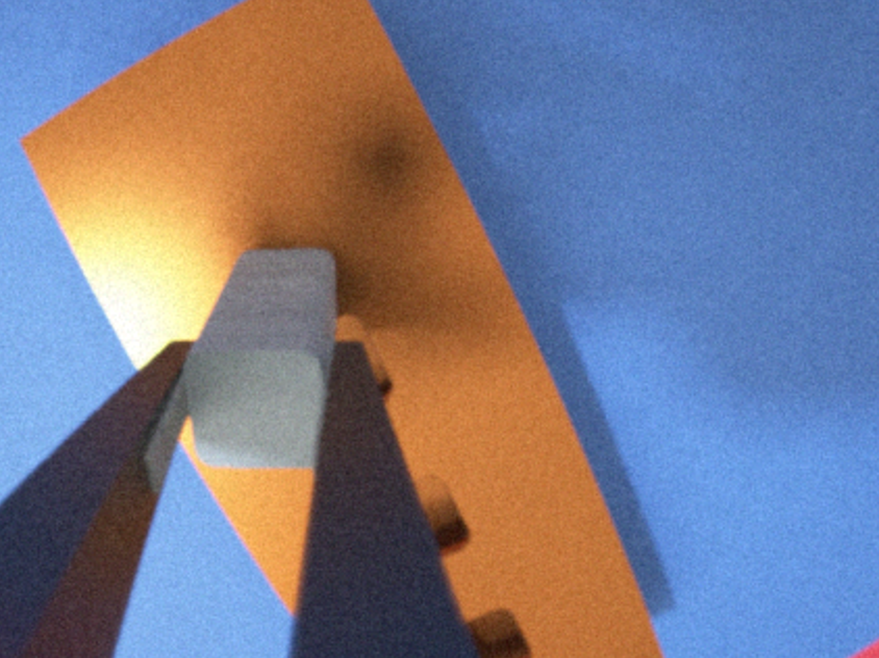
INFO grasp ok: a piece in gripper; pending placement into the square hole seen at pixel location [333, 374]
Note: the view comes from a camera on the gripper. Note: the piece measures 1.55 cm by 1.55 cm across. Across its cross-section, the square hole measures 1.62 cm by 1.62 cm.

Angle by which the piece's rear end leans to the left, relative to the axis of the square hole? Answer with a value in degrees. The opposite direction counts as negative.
-2
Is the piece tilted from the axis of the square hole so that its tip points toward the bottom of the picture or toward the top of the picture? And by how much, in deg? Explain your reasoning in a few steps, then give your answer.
Tip at (286, 296)
30 mm back along its center line: (261, 387)
If it were straight, that would be at (251, 341)
The difference has a component of 46.4 px toward the bottom of the picture
At about 8.06 px/mm, that's 46.4 / 8.06 = 5.8 mm
Its rear end leans asin(5.8 / 30) = 11° that way, so its tip points toward the top of the picture
Answer: Up, 11 deg
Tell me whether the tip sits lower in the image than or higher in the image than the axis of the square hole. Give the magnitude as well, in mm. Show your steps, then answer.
Tip at (286, 296), square hole at (333, 374)
Gap along the axis ≈ 2.7 mm
Pushed straight in, it lands at (289, 293)
Its miss has a component of 81.0 px toward the top of the picture
Scale that way ≈ 5.95 px/mm
Offset = 81.0 / 5.95 = 13.6 mm
Answer: Higher, 13.6 mm
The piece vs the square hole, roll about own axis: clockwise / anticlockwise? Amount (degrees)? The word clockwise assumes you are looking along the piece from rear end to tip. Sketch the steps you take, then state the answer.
Across its tip, its midline runs from (238, 296) to (335, 296)
Matched to the square hole, that would run from (245, 316) to (329, 274)
So it's rolled about 27° clockwise
Answer: Clockwise, 27 deg
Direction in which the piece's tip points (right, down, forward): [-0.01, -0.43, 0.90]
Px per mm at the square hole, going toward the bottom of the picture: 5.8
